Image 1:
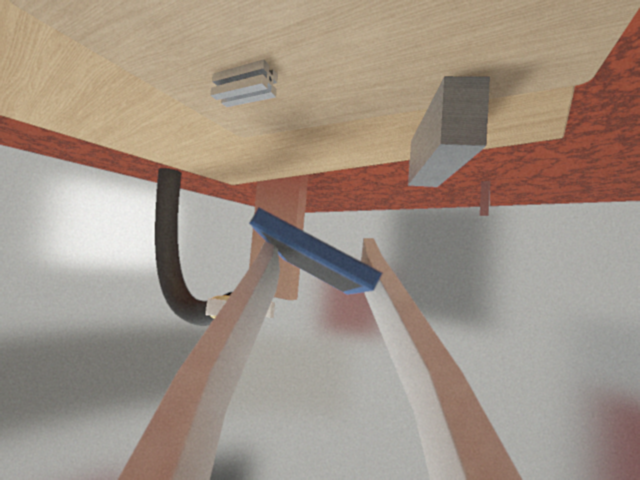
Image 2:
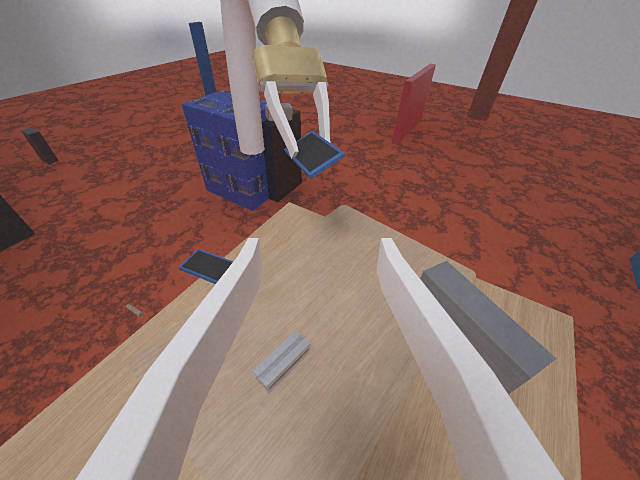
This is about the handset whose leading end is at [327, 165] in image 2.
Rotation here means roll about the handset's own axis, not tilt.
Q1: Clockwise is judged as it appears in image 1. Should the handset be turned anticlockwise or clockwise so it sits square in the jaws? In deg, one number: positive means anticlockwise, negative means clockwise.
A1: 28
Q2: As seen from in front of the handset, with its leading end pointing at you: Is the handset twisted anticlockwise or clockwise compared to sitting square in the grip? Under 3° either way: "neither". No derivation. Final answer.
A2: Anticlockwise
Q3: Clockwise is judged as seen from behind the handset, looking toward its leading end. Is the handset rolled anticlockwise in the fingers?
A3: No
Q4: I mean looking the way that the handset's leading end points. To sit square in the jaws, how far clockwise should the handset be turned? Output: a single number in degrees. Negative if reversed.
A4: -28
